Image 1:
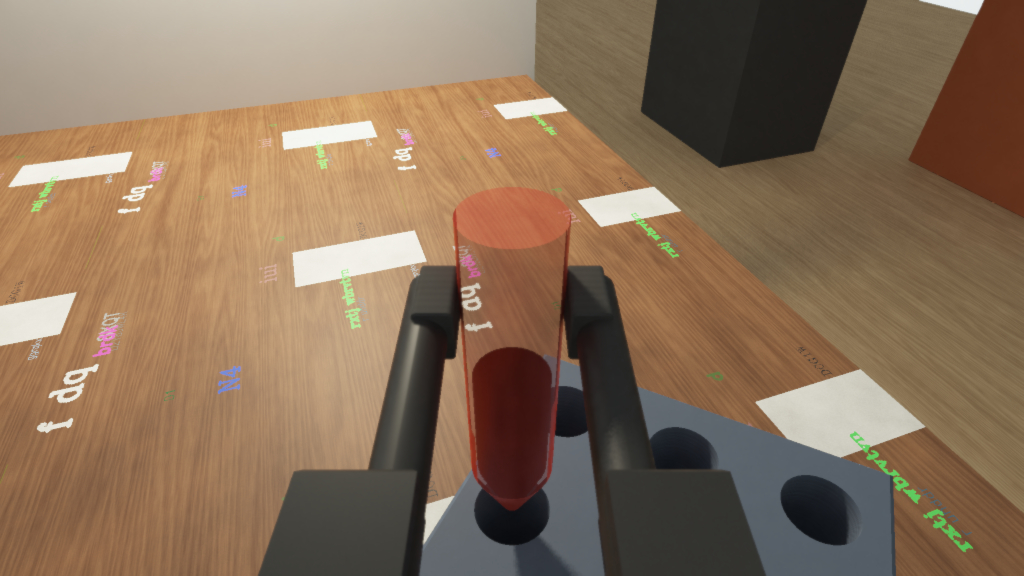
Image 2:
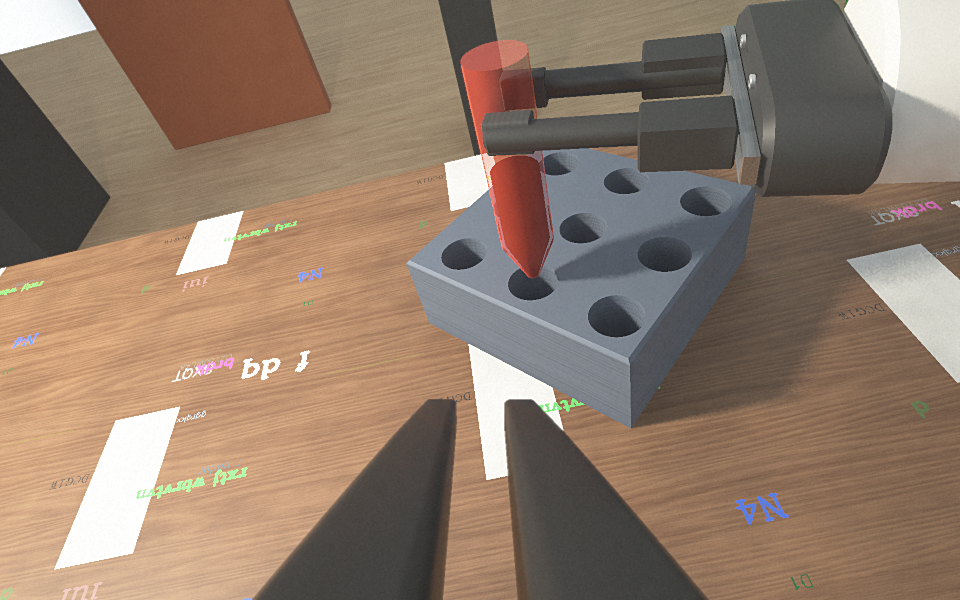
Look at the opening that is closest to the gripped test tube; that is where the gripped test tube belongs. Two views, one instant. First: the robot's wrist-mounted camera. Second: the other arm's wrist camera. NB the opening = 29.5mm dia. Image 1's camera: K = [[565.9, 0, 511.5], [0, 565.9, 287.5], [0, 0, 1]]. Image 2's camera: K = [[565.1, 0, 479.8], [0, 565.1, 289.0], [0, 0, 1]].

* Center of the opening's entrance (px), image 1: (512, 508)
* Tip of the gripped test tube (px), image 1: (512, 501)
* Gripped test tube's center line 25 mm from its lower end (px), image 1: (512, 463)
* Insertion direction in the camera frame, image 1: [0.00, 0.78, 0.62]
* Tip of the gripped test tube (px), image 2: (533, 274)
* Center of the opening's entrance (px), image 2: (533, 281)
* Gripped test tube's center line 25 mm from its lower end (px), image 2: (527, 240)
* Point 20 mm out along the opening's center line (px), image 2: (528, 256)
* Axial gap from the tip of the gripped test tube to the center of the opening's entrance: 6.3 mm
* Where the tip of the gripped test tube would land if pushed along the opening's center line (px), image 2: (534, 281)
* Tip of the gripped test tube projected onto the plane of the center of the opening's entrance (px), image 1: (512, 510)

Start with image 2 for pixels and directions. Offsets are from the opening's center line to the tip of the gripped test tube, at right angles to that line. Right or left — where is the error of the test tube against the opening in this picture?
Right

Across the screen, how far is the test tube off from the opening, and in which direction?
1.0 mm to the right

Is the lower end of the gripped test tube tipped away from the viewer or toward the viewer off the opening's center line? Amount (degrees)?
0°
